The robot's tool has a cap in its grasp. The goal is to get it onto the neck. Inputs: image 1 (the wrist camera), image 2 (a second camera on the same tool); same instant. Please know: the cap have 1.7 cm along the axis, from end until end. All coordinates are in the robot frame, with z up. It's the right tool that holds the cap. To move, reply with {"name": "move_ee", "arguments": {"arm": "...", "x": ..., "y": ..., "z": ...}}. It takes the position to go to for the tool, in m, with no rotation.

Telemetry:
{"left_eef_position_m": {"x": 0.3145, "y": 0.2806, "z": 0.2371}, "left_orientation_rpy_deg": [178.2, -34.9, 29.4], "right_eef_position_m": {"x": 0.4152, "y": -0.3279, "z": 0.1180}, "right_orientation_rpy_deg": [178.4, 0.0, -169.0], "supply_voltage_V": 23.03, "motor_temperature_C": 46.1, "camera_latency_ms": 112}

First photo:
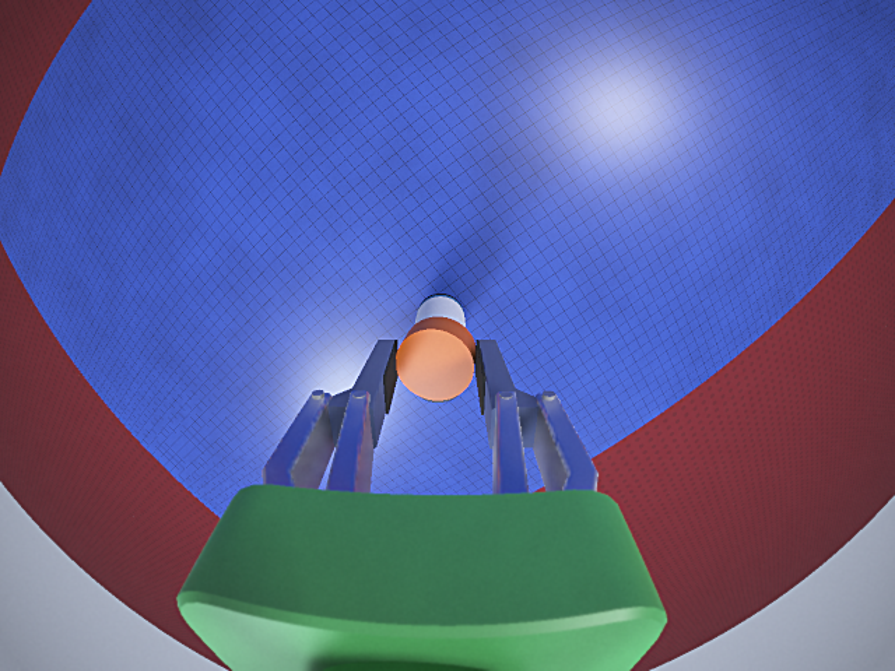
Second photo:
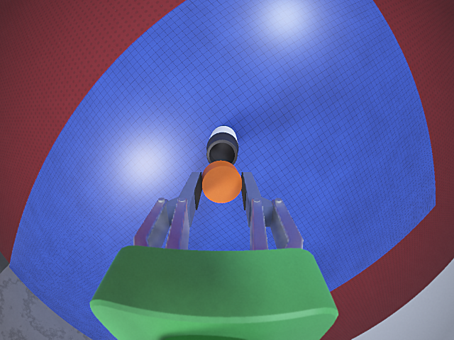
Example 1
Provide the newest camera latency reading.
112 ms
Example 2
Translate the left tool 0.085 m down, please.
{"name": "move_ee", "arguments": {"arm": "left", "x": 0.3145, "y": 0.2806, "z": 0.1521}}
